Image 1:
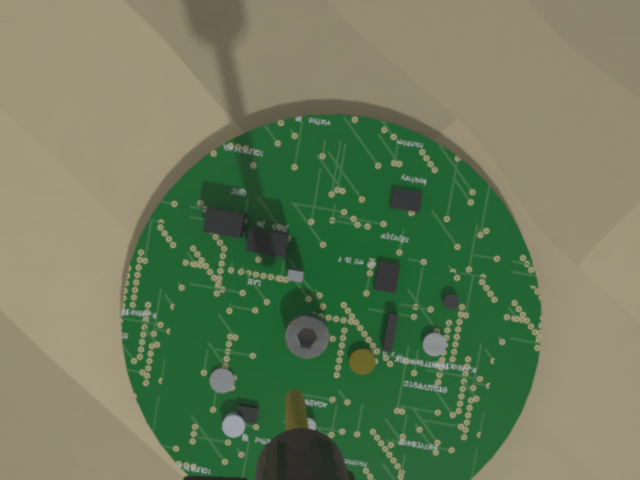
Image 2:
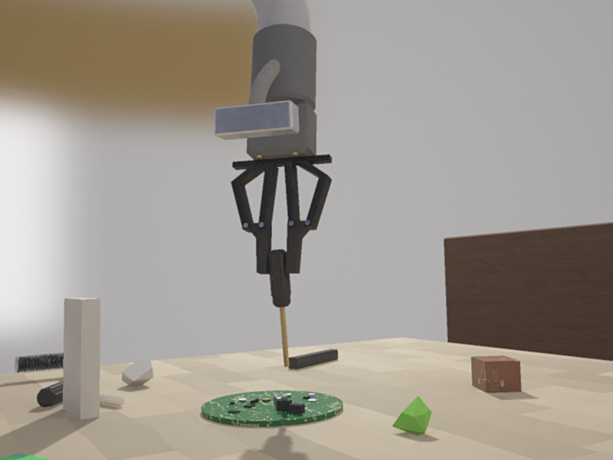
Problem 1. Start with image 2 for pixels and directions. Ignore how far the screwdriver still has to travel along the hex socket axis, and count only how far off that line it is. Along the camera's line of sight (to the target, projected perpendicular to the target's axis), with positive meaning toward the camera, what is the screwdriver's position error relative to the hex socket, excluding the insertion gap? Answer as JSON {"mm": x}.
{"mm": -10.0}

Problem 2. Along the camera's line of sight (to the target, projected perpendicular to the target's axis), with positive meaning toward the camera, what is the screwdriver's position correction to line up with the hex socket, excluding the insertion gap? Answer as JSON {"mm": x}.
{"mm": 10.0}

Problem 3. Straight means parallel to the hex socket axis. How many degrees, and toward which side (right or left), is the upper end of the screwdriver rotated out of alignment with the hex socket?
4° to the left

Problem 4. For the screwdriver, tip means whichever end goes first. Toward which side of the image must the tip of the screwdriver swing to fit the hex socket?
Left

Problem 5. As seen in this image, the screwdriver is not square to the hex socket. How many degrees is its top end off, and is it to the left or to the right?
4 degrees, to the left

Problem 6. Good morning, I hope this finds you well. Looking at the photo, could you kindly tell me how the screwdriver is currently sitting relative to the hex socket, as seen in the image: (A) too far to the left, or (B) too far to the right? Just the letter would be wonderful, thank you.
B

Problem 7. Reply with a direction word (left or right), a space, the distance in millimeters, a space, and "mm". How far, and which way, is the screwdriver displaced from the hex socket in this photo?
right 5.7 mm
